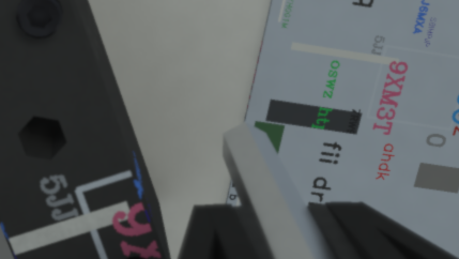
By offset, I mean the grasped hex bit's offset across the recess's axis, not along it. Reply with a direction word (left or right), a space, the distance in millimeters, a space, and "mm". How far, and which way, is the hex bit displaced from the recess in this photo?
right 29.4 mm
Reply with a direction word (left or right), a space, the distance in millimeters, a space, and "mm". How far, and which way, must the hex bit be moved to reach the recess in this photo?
left 29.4 mm
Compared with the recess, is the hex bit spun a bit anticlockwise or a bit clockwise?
clockwise
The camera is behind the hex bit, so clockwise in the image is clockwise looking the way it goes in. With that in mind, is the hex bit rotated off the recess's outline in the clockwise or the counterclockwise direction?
It's rotated off in the clockwise direction.
